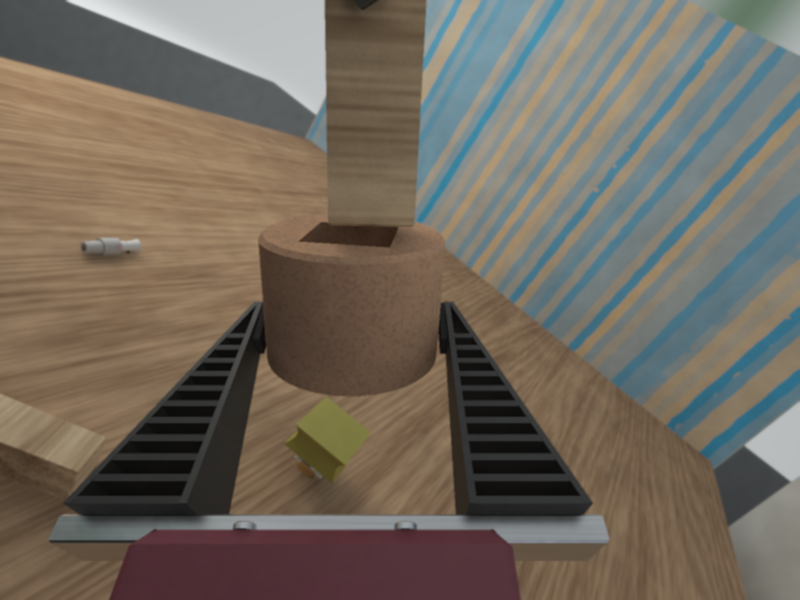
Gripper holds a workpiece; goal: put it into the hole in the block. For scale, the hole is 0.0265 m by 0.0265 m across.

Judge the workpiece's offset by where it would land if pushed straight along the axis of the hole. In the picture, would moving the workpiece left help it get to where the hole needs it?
Yes
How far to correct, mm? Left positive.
5.5 mm
